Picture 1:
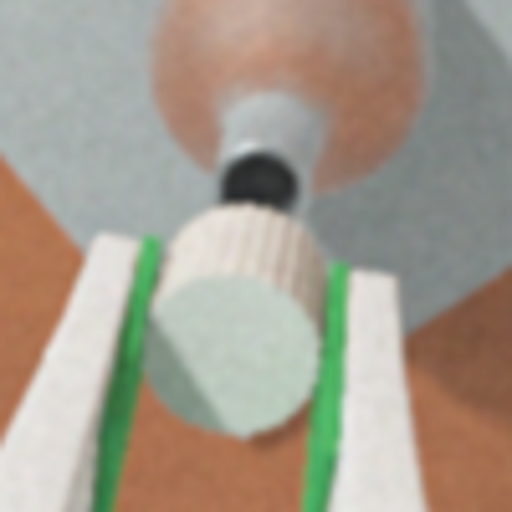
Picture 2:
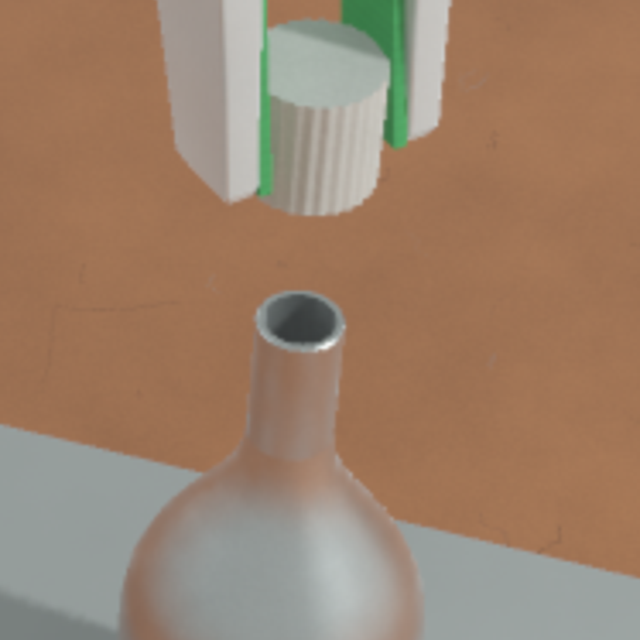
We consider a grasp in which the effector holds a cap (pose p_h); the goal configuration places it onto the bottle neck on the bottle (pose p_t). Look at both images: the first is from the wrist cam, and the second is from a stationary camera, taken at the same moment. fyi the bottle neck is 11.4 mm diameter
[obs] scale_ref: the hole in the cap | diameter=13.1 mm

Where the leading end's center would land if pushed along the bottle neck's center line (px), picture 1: [265, 196]

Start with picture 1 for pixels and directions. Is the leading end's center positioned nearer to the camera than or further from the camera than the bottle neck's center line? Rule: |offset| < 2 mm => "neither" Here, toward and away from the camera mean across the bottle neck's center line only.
neither
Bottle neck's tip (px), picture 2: [300, 319]
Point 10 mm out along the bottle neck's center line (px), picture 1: [252, 224]
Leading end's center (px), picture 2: [308, 170]
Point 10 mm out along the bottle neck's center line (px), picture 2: [306, 260]
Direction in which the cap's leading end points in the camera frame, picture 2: [-0.07, 0.81, 0.58]
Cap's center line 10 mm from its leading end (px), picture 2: [314, 107]
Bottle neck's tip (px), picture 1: [259, 192]
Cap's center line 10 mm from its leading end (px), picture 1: [236, 324]

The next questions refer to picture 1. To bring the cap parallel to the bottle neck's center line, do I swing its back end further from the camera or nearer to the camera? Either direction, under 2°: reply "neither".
neither

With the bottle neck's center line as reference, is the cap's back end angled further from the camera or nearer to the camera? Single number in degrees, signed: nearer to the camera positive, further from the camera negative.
0
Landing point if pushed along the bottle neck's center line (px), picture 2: [294, 319]
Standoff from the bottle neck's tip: 24.8 mm
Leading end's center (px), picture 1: [245, 283]
